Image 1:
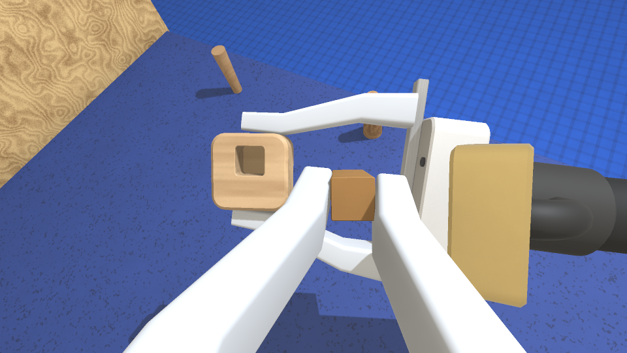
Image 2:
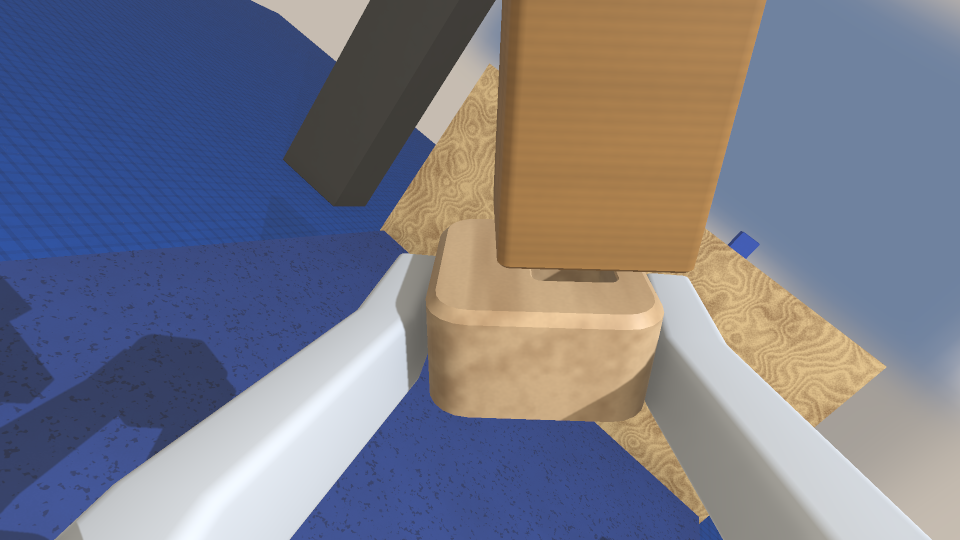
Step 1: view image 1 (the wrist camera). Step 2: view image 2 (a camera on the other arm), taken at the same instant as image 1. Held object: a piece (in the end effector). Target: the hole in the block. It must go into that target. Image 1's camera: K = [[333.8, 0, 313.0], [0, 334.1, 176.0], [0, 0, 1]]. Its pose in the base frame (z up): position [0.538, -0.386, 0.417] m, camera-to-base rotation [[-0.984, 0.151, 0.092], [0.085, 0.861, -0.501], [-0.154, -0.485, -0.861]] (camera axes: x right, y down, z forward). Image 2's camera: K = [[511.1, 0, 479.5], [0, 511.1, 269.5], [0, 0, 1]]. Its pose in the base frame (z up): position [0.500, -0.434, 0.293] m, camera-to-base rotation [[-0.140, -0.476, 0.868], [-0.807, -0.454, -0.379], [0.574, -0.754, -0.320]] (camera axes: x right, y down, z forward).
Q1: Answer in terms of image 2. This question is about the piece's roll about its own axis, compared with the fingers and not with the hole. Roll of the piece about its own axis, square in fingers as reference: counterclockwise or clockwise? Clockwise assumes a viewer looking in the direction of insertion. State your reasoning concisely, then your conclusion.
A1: Across its tip, its midline runs from [494, 227] to [665, 232]
Square in the fingers, that would run from [494, 224] to [668, 236]
So it's rolled about 6° counterclockwise
Answer: Counterclockwise
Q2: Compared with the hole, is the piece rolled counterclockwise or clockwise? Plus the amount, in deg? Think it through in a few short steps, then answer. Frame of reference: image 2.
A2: Across its tip, its midline runs from [494, 227] to [665, 232]
Matched to the hole, that would run from [494, 226] to [666, 233]
So it's rolled about 2° counterclockwise
Answer: 2 degrees counterclockwise
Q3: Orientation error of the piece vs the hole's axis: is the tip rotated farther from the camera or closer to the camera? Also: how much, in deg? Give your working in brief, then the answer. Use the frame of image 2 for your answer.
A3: If it were straight, the piece would be seen about 66° from end-on
It's seen about 66° from end-on
Its back end leans 66 - 66 = 0°
Answer: 0 degrees
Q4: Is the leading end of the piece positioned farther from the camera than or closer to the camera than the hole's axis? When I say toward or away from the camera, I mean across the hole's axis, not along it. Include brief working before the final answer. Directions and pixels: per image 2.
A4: Image 2: tip at [580, 230], hole at [570, 260]
Image 1: tip at [347, 185], hole at [249, 161]
Let g be the gap along the axis, d the offset away from image 2's camera, and s the offset to the right in image 2
s ≈ 0.7 mm
In image 2 it looks 2.6 mm out along the axis: 0.89 g + 0.45 d = 2.6
In image 1 it looks -40.1 mm out along the axis: 0.27 g + 0.9 d - 0.33 s = -40.1
Solving: g = 29.8 mm, d = -53.3 mm
Answer: Closer
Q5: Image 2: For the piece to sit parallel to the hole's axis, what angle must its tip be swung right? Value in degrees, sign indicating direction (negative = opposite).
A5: 1
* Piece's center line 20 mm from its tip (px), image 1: [349, 190]
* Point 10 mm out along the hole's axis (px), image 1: [244, 161]
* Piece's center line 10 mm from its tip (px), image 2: [597, 103]
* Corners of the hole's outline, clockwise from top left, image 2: [528, 242], [603, 244], [619, 282], [532, 279]
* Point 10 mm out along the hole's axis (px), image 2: [575, 214]
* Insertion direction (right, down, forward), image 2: [-0.01, 0.88, 0.48]
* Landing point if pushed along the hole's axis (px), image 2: [550, 479]
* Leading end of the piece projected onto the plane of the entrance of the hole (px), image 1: [346, 179]
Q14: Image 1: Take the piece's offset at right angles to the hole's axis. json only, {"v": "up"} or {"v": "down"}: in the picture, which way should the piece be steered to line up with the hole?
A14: {"v": "up"}
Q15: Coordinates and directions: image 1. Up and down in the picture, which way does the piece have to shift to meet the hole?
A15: Up
